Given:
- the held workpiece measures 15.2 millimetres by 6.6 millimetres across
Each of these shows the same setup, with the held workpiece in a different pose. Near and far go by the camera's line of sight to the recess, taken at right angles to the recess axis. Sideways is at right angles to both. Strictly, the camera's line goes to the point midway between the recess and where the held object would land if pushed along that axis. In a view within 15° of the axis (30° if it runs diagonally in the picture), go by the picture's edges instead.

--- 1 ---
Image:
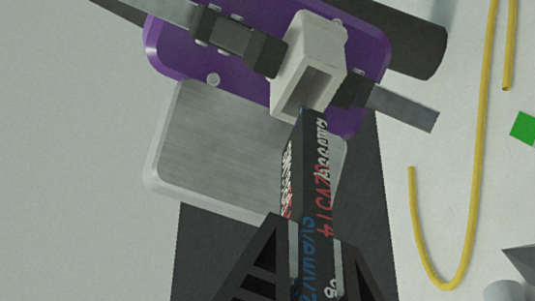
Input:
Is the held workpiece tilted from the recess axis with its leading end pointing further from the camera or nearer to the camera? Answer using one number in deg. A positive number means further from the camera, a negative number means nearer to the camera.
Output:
+8.0

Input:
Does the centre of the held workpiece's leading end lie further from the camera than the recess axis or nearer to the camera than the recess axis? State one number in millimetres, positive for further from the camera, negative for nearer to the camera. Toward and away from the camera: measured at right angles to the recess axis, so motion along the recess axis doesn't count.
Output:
-2.1

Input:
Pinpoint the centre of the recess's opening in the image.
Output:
[307, 94]

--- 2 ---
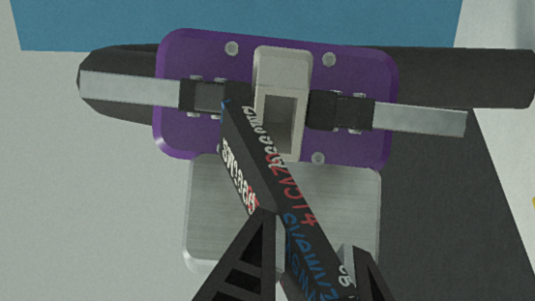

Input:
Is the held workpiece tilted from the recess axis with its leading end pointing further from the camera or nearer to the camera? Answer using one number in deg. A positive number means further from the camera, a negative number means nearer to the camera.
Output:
-0.5

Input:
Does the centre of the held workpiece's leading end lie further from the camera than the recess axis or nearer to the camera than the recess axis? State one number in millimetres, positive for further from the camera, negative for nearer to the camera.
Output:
-3.7

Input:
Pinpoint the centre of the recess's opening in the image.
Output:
[278, 125]

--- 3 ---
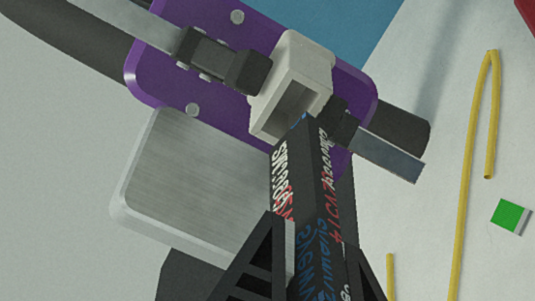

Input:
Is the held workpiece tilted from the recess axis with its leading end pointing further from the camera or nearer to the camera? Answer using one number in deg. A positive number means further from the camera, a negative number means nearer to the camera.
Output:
+1.3

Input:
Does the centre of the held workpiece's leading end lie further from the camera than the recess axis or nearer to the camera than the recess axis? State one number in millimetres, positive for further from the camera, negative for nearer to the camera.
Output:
+3.9

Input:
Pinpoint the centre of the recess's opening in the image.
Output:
[290, 112]

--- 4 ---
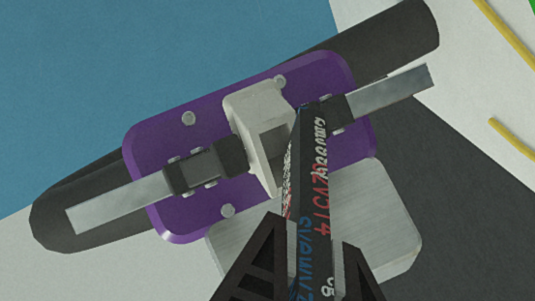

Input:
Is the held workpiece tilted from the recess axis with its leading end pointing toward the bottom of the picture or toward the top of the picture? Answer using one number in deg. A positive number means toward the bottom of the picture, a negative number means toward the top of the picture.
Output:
-6.4

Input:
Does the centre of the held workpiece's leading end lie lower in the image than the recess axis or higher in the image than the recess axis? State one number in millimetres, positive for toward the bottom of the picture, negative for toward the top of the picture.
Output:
-6.8

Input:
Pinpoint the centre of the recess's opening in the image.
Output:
[282, 155]

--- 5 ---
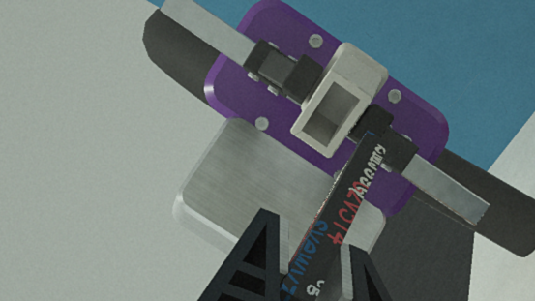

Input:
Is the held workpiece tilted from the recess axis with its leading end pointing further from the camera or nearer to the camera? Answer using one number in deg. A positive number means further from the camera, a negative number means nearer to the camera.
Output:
-2.5

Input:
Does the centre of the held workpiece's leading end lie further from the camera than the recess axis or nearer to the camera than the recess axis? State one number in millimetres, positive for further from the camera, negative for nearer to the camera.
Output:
+2.3

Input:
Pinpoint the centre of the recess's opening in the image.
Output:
[330, 115]

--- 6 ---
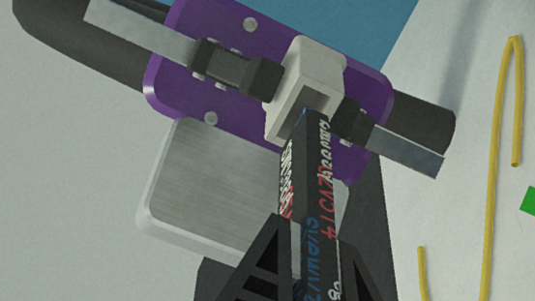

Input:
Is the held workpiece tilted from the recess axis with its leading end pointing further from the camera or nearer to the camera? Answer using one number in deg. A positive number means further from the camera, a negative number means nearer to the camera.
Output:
0.0

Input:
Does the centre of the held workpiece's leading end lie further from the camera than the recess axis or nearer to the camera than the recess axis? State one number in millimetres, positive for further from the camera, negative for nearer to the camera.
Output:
0.0

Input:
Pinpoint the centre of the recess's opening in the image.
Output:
[303, 117]
